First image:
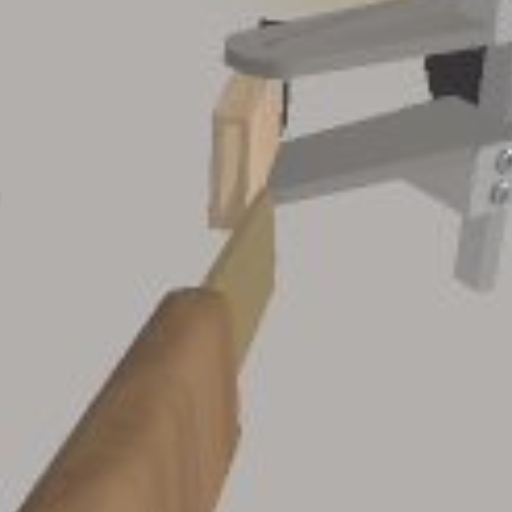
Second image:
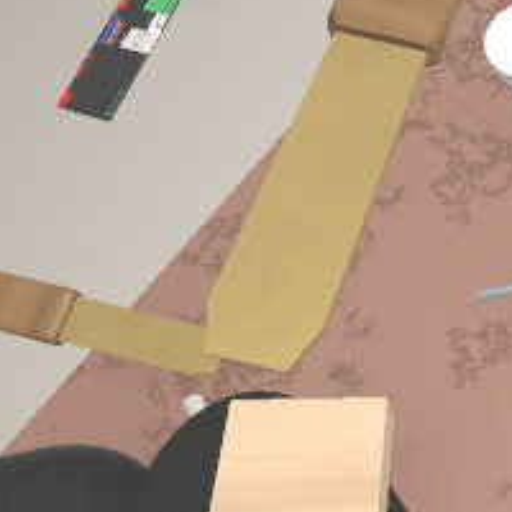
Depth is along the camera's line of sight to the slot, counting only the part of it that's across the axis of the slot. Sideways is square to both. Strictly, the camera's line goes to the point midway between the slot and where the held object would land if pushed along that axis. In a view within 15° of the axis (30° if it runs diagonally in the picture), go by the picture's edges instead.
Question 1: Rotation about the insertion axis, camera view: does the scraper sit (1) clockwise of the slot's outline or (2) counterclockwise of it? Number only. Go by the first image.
2

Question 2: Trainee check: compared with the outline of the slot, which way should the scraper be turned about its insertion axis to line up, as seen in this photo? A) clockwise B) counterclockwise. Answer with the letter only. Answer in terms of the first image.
A

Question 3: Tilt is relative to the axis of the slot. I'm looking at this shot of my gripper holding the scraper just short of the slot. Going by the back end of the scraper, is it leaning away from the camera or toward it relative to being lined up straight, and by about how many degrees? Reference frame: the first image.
Toward the camera, 12°

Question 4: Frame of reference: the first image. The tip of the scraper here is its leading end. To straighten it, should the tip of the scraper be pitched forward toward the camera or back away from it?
The tip should be pitched forward toward the camera.

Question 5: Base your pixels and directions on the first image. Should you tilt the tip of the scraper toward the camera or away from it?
toward

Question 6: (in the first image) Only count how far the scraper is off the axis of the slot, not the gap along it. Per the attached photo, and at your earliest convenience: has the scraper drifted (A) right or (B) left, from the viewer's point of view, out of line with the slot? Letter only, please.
A

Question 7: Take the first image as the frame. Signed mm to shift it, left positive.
10.3 mm

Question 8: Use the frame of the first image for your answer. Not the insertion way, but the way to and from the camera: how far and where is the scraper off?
5.6 mm too far from the camera

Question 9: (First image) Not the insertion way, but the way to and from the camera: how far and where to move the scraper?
5.6 mm closer to the camera
